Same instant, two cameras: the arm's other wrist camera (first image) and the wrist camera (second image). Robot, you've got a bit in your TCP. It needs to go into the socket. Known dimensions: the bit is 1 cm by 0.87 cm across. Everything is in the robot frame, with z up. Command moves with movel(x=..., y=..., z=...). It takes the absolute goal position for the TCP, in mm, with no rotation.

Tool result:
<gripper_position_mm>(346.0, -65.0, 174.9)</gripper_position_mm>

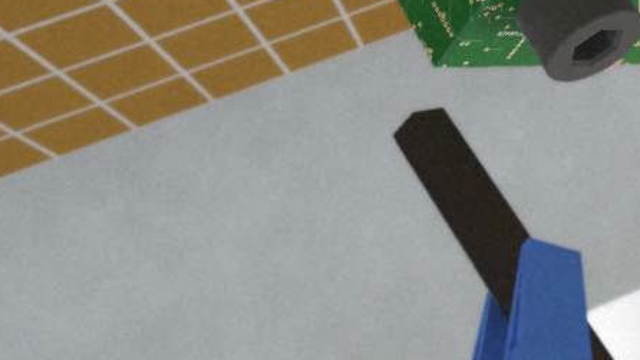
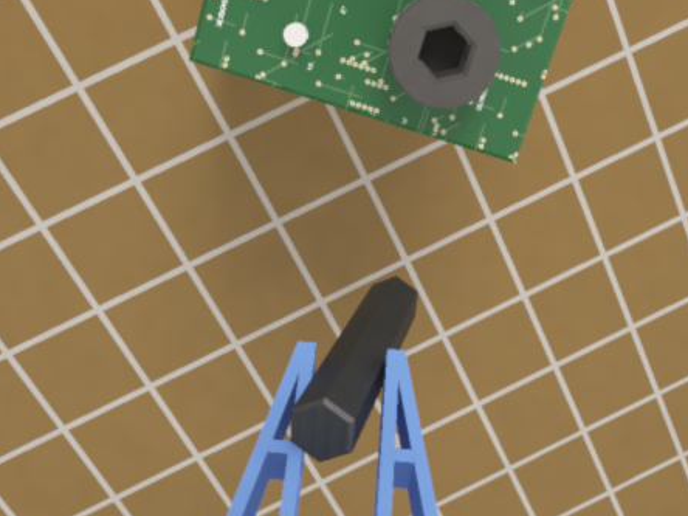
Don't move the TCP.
movel(x=346.0, y=-65.0, z=174.9)
